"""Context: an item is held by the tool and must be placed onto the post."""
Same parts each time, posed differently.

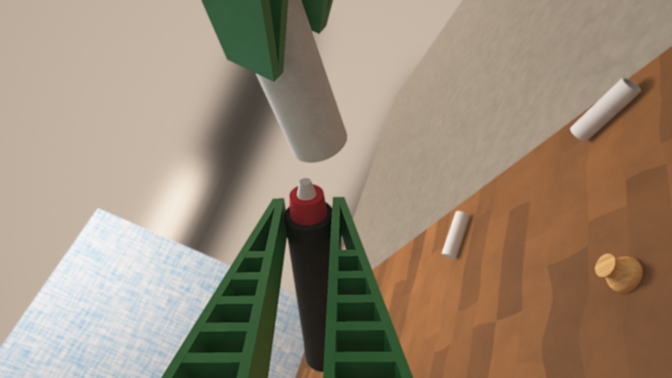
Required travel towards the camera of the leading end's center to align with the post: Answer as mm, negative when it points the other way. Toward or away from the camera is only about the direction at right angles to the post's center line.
-2.0
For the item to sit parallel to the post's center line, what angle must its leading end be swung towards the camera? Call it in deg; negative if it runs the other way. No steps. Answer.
+6
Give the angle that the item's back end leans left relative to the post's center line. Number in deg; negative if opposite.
+14

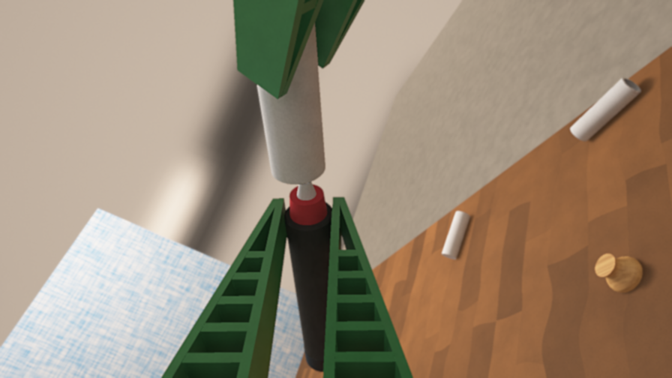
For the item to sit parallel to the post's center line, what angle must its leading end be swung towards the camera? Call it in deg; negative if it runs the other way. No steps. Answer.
0
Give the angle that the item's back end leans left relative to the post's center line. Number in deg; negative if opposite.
0

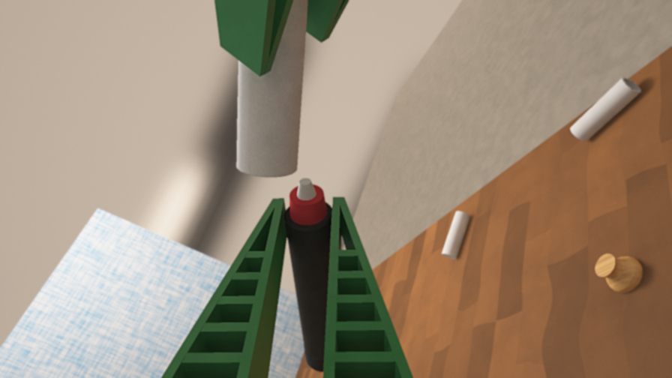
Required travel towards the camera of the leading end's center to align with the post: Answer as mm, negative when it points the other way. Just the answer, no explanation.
-8.6
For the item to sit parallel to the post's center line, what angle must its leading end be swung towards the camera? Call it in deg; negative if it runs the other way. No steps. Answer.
-17
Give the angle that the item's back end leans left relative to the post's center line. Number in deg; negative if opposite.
-11

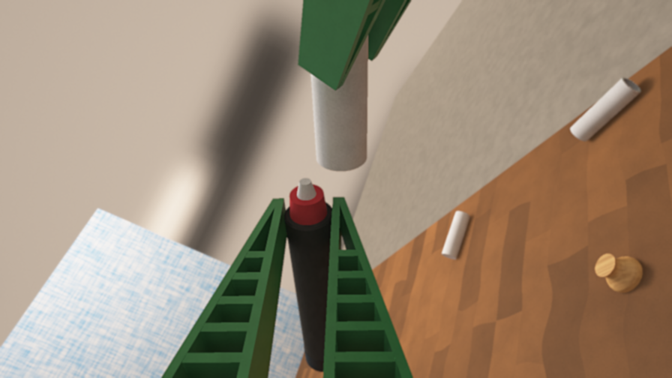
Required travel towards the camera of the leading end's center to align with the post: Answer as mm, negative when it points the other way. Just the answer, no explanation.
+9.5
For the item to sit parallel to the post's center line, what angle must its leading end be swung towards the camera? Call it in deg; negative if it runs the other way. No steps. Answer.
-2
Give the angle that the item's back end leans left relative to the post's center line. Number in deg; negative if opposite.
-1

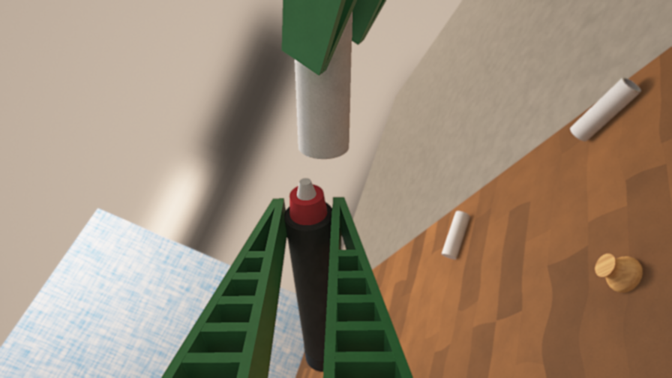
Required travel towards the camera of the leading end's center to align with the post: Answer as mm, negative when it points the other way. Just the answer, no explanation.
+11.5
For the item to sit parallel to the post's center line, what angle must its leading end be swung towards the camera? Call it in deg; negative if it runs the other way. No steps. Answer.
-5
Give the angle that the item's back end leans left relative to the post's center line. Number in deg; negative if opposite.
-4

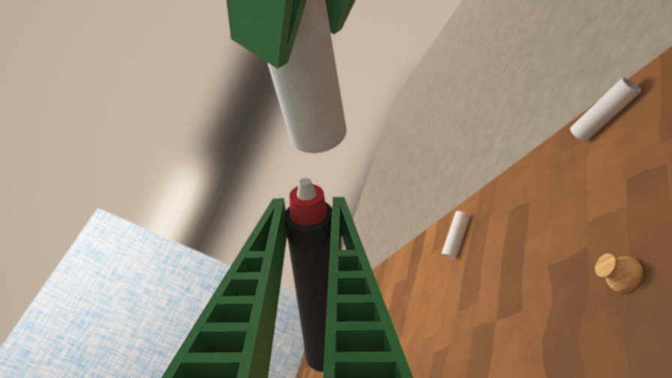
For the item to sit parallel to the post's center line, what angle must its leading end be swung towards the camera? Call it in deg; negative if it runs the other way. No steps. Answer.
+11
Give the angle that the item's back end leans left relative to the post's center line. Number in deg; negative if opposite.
+7

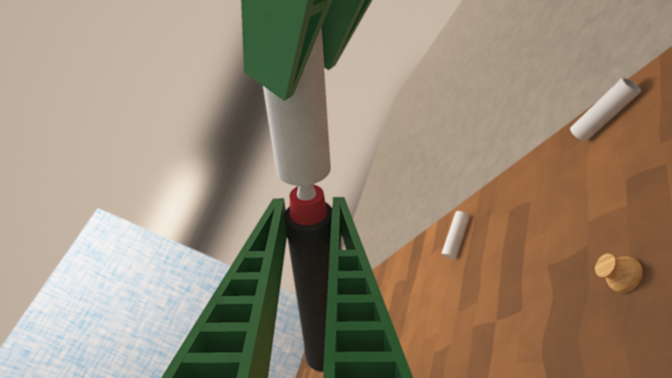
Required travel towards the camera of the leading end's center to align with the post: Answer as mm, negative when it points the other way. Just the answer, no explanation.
0.0
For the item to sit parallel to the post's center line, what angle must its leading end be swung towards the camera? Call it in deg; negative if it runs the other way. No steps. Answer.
0
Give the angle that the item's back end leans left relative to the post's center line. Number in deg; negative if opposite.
0

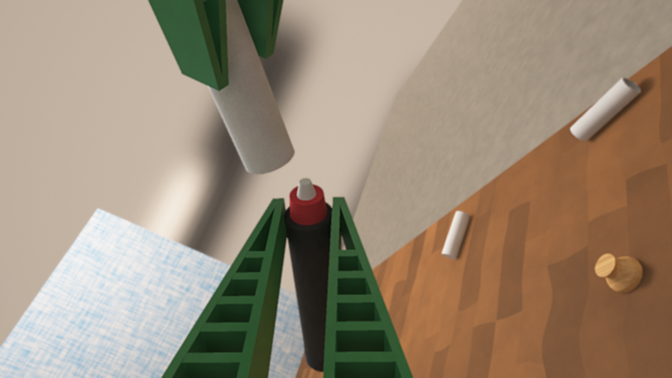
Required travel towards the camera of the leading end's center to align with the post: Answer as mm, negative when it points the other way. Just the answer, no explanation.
+8.7
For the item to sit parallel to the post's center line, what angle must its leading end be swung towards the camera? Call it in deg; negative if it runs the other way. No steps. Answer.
-6
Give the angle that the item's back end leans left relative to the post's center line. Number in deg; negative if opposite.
+12
